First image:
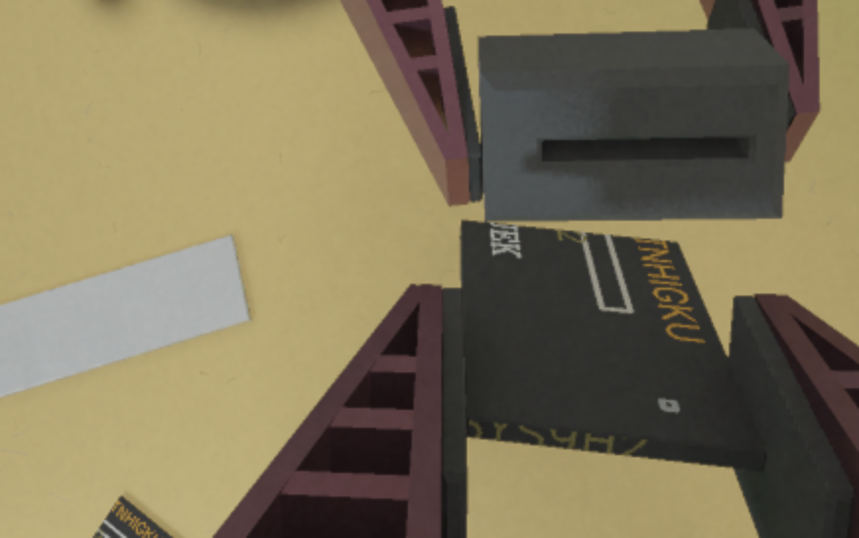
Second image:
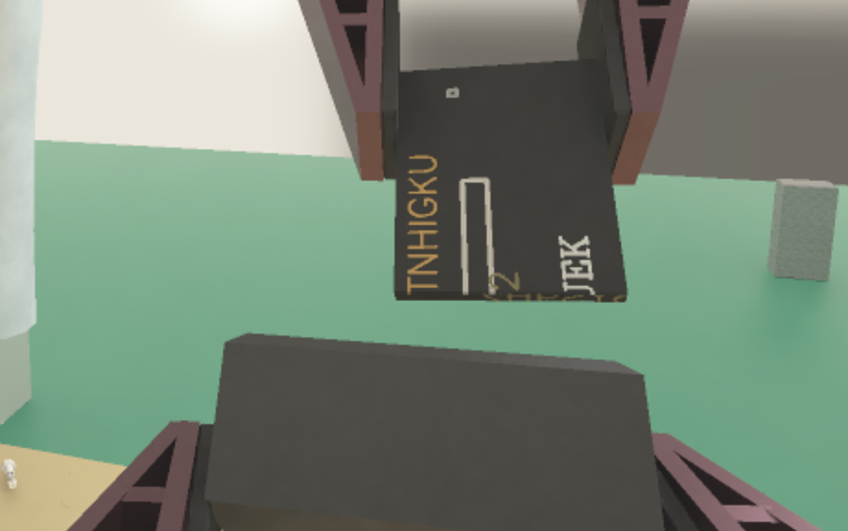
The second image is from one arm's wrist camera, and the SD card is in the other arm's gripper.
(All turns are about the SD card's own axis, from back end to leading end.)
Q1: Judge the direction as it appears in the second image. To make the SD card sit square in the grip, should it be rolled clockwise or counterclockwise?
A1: Clockwise
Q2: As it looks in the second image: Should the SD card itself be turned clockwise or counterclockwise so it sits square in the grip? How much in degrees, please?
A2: 5° clockwise
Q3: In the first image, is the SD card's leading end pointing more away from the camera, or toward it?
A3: Away
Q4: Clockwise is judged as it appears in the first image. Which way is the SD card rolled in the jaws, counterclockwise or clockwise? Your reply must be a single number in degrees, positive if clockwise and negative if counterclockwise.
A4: 5
